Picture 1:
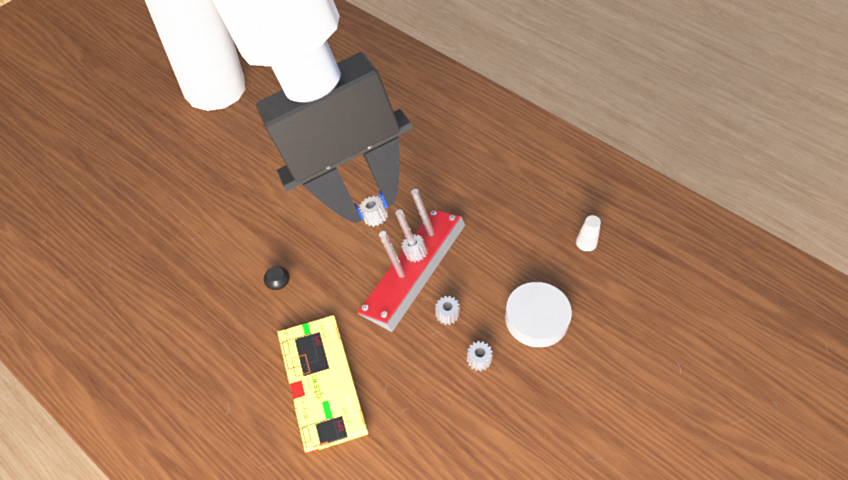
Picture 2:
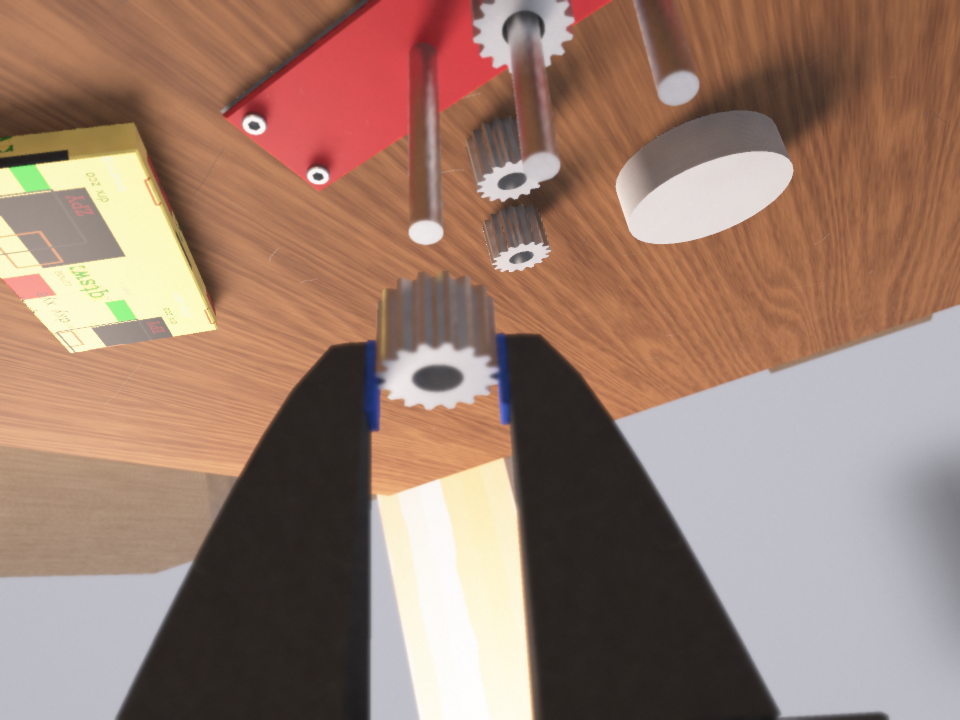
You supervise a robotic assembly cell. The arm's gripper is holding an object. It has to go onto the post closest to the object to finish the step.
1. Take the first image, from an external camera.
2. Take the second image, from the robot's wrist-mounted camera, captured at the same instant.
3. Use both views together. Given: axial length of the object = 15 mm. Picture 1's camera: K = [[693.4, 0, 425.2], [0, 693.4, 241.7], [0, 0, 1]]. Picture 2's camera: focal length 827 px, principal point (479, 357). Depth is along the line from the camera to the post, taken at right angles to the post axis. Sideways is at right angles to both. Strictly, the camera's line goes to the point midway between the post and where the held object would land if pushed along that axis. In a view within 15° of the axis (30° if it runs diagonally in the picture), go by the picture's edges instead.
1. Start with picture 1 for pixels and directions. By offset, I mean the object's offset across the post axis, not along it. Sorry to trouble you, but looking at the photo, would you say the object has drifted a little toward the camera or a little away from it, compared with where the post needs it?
away
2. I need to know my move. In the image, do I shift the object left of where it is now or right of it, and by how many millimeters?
Left of it, 1.5 mm
